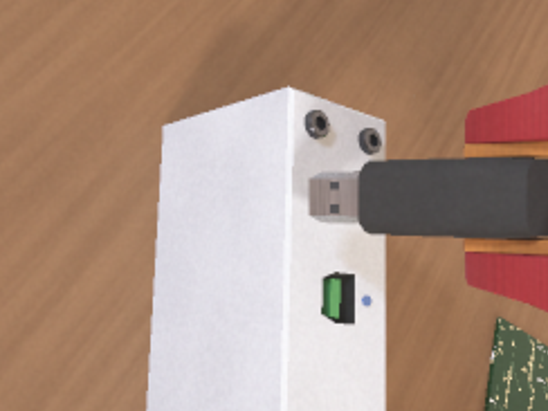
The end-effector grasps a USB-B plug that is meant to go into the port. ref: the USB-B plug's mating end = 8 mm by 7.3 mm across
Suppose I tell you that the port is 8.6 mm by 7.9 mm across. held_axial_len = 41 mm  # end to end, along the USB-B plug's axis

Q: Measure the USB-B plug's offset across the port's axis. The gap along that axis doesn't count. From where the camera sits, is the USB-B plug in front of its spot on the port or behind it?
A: in front

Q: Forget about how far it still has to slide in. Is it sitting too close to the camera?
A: Yes

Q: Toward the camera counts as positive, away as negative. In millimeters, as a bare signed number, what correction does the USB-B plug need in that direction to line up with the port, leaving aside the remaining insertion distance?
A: -7.2

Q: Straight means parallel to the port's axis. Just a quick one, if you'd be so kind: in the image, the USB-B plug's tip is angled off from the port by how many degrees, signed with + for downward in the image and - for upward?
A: -9°

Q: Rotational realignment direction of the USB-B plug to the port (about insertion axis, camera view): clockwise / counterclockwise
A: clockwise

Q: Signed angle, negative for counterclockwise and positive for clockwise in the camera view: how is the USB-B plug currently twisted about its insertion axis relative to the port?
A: -9°

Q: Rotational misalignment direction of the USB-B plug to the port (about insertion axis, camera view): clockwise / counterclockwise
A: counterclockwise

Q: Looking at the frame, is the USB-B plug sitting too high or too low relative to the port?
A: Too high

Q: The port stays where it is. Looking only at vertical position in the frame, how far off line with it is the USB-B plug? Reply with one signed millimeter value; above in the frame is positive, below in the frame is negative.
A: +16.5 mm
